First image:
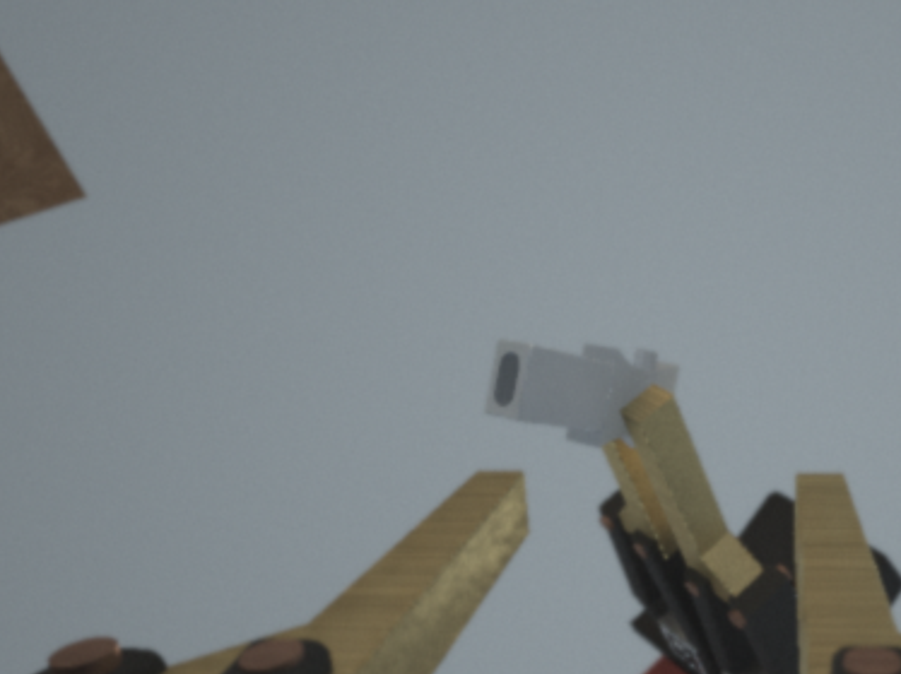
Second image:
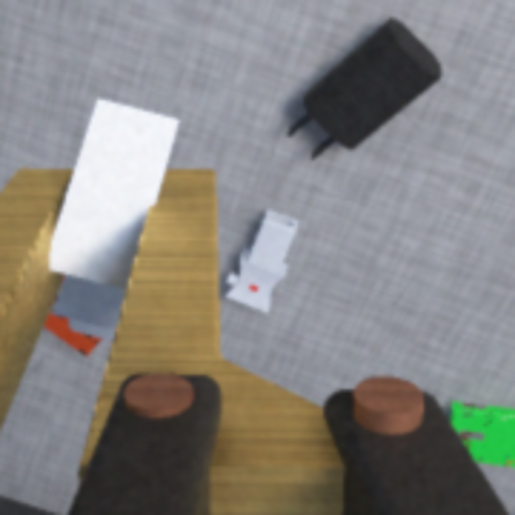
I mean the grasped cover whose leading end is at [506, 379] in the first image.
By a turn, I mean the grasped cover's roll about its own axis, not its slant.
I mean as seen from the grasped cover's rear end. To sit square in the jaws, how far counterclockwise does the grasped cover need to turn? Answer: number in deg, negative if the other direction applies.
+13

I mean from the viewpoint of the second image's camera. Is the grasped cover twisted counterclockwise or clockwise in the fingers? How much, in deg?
13 degrees clockwise

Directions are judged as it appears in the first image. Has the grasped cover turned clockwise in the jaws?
No

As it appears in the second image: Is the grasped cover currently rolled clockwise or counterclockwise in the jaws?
Clockwise
